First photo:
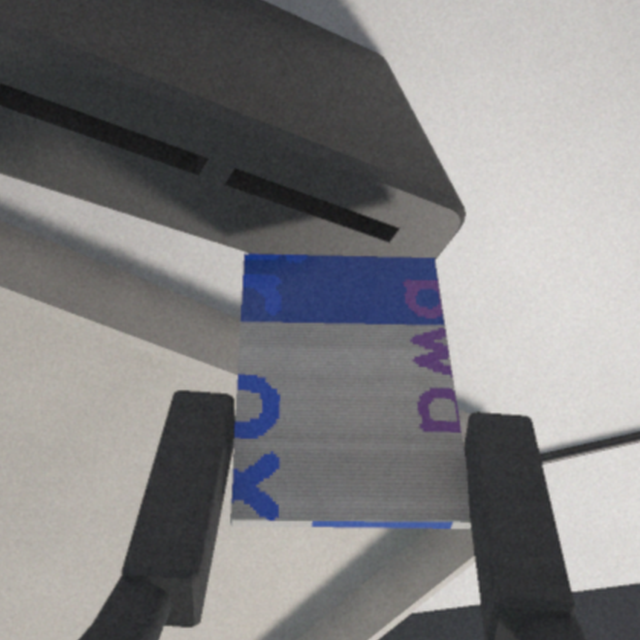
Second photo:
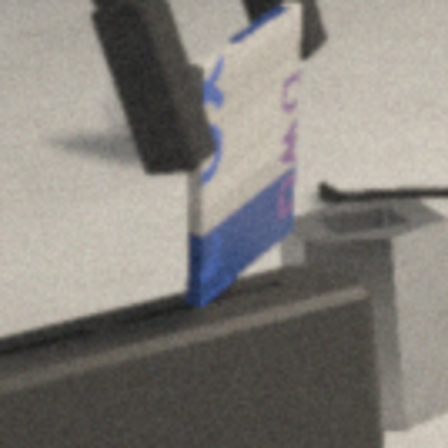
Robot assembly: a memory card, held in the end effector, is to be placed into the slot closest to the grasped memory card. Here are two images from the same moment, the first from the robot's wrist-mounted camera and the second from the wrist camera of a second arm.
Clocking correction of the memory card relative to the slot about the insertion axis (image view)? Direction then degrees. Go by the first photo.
CW 28 deg
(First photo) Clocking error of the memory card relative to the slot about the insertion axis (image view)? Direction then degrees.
CCW 28 deg
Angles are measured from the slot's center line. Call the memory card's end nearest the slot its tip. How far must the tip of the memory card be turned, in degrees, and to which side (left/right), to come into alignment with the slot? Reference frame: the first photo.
11 degrees, left
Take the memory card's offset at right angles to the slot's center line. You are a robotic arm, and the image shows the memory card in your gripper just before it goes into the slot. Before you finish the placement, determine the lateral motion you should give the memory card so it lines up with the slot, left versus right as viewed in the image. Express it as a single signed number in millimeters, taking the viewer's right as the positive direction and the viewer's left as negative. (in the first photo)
-0.9 mm
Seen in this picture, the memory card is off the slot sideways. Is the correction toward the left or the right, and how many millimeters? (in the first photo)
Toward the left, 0.9 mm
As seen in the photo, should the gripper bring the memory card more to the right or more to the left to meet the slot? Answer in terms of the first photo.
It should bring it more to the left.
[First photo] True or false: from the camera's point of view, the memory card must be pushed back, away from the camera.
False
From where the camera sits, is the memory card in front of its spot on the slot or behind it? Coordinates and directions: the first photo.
behind
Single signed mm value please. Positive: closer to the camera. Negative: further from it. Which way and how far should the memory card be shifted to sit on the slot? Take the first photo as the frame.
5.6
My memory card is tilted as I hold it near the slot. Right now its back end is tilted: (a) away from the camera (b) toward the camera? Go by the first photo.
a
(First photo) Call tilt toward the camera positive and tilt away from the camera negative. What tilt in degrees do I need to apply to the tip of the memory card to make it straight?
-9°
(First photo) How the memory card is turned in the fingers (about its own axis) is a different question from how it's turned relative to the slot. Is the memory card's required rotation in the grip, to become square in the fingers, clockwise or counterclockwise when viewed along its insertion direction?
Counterclockwise
